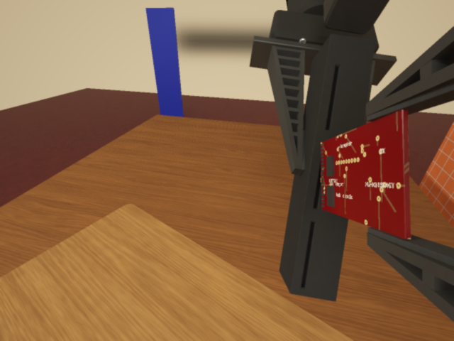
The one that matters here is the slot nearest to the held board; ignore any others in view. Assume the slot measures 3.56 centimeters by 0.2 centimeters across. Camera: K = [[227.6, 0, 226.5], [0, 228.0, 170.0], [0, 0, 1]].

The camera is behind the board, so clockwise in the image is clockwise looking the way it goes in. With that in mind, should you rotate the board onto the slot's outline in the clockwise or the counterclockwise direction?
Rotate it in the clockwise direction.
